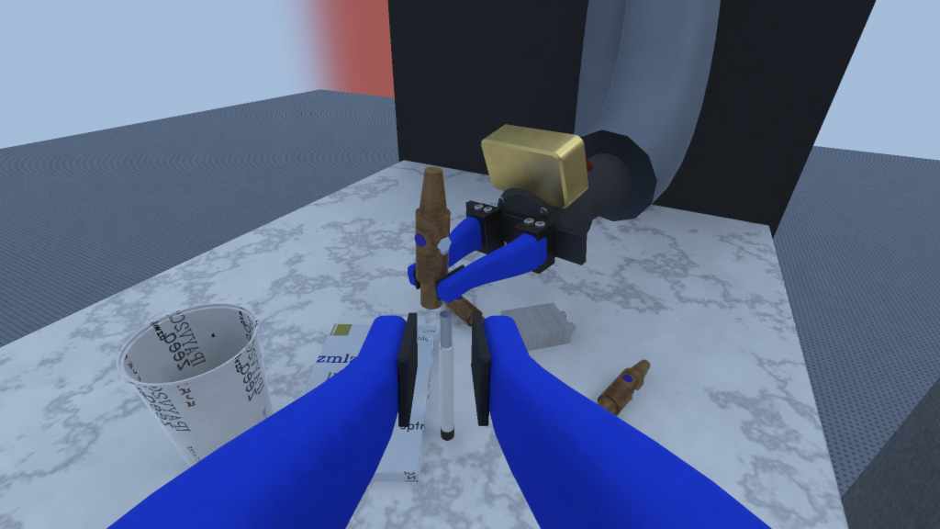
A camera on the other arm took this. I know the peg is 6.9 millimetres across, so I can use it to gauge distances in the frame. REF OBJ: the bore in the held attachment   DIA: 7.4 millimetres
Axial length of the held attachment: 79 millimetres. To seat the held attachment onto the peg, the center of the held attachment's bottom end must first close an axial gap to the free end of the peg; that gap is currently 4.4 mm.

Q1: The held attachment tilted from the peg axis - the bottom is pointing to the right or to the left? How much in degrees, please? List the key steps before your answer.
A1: Bottom at [431, 302]
50 mm back along its center line: [432, 224]
If it were straight, that would be at [428, 223]
The difference has a component of 4.1 px to the right
At about 1.98 px/mm, that's 4.1 / 1.98 = 2.1 mm
Its rear end leans asin(2.1 / 50) = 2° that way, so its bottom points to the left
So: Left, 2°

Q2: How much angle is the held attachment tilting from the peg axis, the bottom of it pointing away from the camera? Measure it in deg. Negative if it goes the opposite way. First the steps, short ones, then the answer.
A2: If it were straight, the held attachment would be seen about 54° from end-on
It's seen about 52° from end-on
Its rear end leans 54 - 52 = 2° nearer to the camera, so its bottom points further from the camera
So: 2

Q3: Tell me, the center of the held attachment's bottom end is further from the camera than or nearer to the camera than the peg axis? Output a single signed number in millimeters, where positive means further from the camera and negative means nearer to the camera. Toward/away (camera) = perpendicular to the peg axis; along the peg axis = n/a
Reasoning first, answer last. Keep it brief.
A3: Bottom at [431, 302], peg at [445, 313]
Gap along the axis ≈ 4.4 mm
Pushed straight on, it lands at [431, 309]
Its miss has a component of 5.3 px further from the camera
Scale that way ≈ 1.07 px/mm
Offset = 5.3 / 1.07 = 5.0 mm
So: 5.0

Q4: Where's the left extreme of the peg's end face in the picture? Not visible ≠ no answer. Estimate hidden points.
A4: [439, 314]

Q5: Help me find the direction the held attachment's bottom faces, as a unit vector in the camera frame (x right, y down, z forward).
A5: [-0.06, 0.84, 0.53]

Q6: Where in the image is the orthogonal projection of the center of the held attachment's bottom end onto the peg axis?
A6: [445, 307]
